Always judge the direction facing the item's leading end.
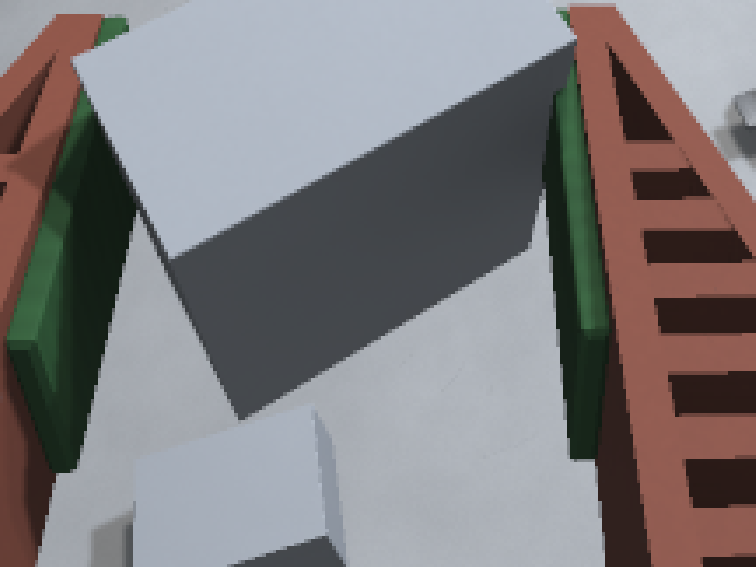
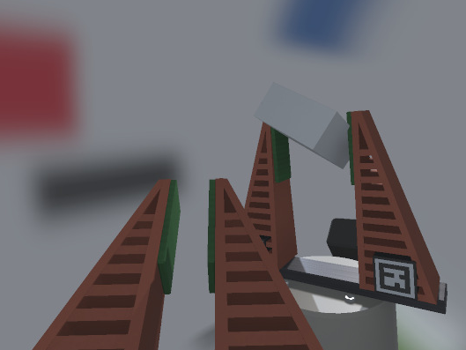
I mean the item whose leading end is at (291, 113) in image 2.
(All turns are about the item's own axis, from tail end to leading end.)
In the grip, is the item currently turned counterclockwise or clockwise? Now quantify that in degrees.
Clockwise, 30°
